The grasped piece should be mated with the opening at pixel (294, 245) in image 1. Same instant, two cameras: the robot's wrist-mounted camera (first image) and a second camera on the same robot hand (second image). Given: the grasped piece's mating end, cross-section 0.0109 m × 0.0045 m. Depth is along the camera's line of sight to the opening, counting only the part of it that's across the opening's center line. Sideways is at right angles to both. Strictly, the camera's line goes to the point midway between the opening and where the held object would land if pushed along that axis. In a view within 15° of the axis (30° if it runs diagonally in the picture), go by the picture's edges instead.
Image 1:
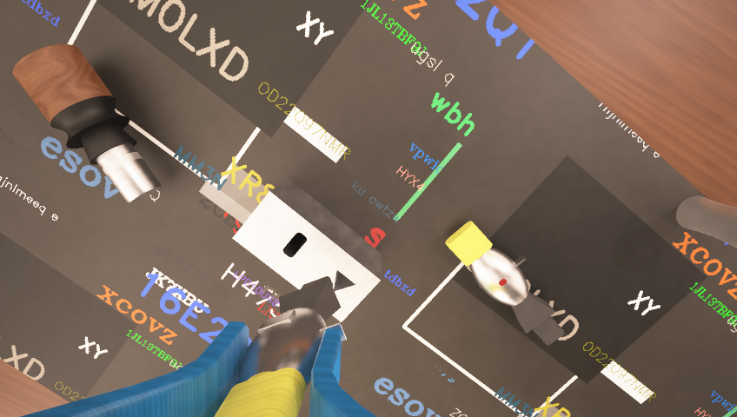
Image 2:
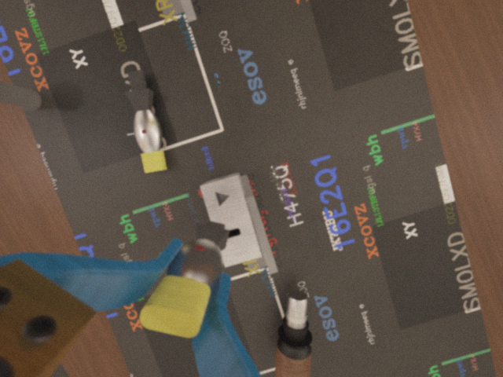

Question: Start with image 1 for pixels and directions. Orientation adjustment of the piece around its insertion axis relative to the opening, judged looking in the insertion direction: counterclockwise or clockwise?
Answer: counterclockwise

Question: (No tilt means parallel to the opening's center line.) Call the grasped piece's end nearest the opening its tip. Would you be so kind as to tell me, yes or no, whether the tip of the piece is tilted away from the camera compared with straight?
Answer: Yes

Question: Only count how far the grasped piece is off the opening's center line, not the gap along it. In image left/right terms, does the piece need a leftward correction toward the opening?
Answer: Yes

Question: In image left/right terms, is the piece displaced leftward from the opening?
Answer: No

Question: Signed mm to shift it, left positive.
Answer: 15.0 mm

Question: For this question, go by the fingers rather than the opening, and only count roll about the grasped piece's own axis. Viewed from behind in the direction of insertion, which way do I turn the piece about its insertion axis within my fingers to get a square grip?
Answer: Clockwise

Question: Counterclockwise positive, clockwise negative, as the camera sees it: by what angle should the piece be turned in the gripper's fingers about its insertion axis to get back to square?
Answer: -25°

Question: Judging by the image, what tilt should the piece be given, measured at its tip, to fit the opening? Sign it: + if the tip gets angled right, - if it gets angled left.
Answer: -2°

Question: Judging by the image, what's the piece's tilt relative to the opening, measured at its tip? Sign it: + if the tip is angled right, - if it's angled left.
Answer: 2°
